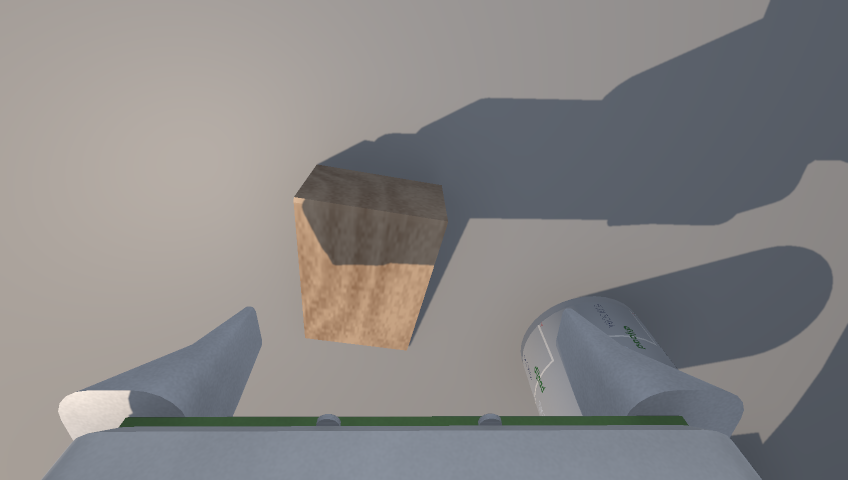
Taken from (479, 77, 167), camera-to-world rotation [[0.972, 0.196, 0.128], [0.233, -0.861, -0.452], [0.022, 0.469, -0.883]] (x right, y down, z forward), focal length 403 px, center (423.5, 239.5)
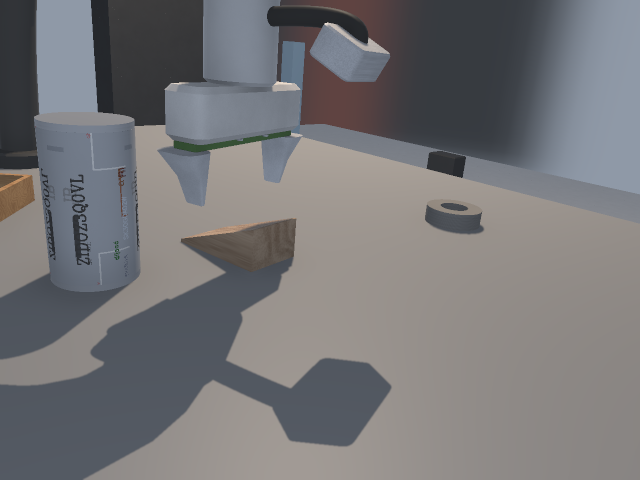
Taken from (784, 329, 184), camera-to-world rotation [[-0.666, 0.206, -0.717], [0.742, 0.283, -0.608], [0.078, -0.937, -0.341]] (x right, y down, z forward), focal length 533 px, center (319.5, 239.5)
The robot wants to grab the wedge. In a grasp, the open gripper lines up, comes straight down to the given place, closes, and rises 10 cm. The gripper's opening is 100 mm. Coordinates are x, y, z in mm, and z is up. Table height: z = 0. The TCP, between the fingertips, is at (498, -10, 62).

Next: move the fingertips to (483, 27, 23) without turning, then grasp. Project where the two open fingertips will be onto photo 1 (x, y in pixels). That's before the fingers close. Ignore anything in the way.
(259, 173) and (528, 177)

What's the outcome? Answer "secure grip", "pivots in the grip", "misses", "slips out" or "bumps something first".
slips out

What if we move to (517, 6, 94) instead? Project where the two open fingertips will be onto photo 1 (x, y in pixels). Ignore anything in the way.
(296, 376) and (691, 376)

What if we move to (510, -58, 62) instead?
(285, 425) and (541, 425)

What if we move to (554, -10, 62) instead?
(426, 353) and (708, 354)

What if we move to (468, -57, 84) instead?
(136, 465) and (443, 463)
